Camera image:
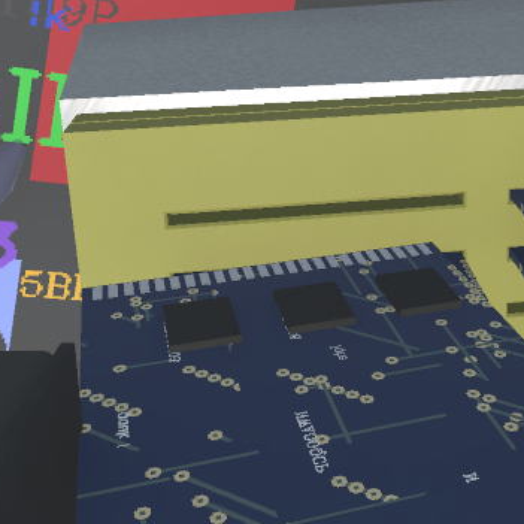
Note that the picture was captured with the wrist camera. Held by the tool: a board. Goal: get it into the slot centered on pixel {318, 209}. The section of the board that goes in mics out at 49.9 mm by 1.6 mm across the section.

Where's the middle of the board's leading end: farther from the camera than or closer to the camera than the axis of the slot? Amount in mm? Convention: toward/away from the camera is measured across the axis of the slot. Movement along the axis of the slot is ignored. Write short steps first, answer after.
Leading end at (267, 268), slot at (318, 209)
Gap along the axis ≈ 22.9 mm
Pushed straight in, it lands at (265, 207)
Its miss has a component of 9.0 px closer to the camera
Scale that way ≈ 5.53 px/mm
Offset = 9.0 / 5.53 = 1.6 mm
Answer: 1.6 mm closer
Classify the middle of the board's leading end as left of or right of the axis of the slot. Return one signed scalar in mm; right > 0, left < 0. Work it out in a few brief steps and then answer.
Leading end at (267, 268), slot at (318, 209)
Gap along the axis ≈ 22.9 mm
Pushed straight in, it lands at (265, 207)
Its miss has a component of 52.4 px left
Scale that way ≈ 5.95 px/mm
Offset = 52.4 / 5.95 = 8.8 mm
Answer: -8.8
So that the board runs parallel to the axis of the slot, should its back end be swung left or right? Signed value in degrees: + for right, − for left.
-10
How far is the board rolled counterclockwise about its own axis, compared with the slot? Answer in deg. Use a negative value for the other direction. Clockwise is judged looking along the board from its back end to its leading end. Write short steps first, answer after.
Across its leading end, its midline runs from (86, 292) to (427, 246)
Matched to the slot, that would run from (87, 297) to (428, 242)
So it's rolled about 2° clockwise
Answer: -2
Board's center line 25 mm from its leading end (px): (310, 362)
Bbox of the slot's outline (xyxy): [167, 193, 463, 226]
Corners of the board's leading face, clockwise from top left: (86, 287), (428, 241), (427, 251), (87, 298)
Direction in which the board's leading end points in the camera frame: [-0.30, -0.23, 0.93]
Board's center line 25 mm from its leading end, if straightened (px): (270, 366)
